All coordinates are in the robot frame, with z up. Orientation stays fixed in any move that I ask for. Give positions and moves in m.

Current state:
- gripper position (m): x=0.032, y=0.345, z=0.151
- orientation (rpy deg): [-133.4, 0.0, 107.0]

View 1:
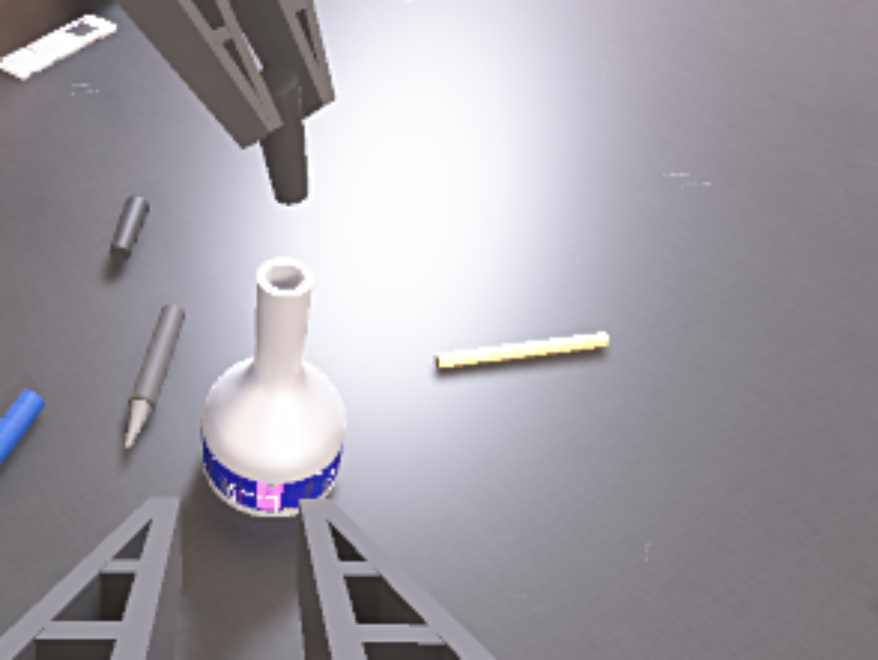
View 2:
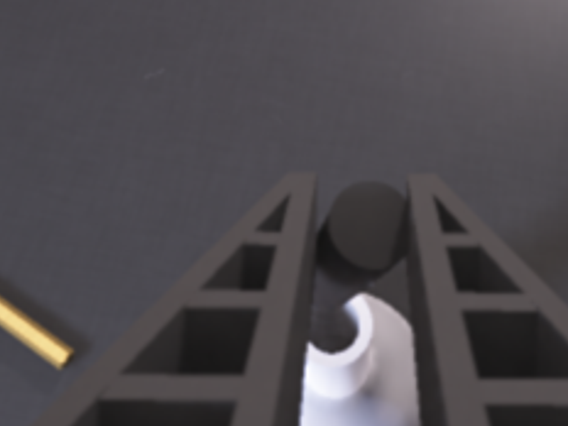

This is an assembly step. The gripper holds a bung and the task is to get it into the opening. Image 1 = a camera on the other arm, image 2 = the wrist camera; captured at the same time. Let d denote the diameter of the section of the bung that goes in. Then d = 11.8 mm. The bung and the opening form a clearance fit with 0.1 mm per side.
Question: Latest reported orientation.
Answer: [-133.4, 0.0, 107.0]

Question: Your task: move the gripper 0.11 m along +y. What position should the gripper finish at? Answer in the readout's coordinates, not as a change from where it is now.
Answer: x=0.032, y=0.455, z=0.151
